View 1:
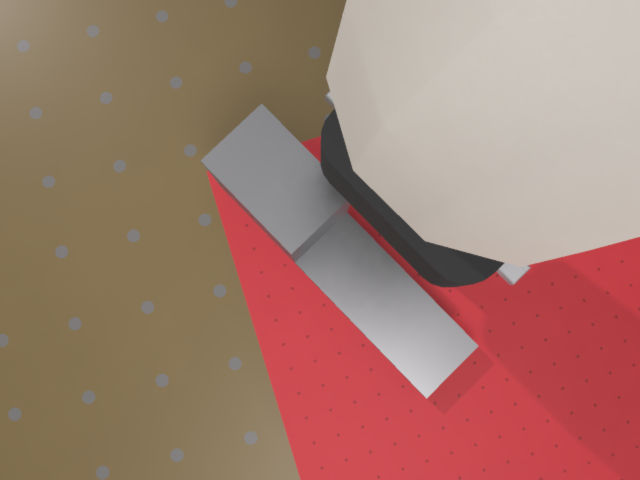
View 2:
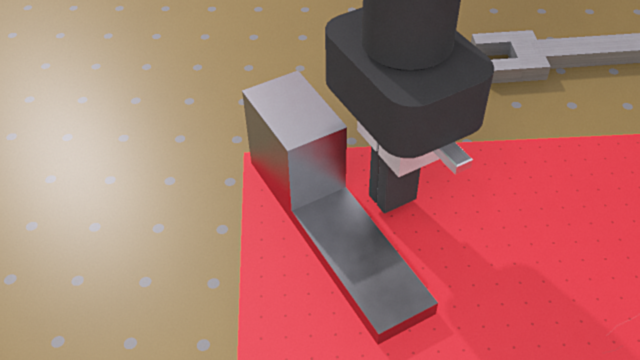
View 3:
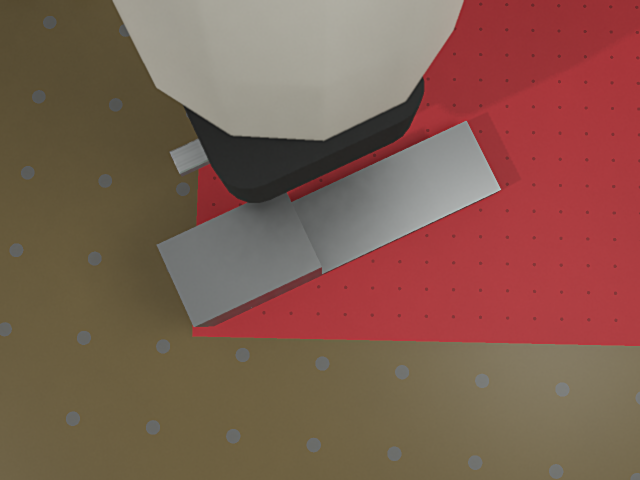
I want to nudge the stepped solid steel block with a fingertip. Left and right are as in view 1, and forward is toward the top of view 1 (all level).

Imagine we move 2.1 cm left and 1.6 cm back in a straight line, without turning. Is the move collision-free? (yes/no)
no
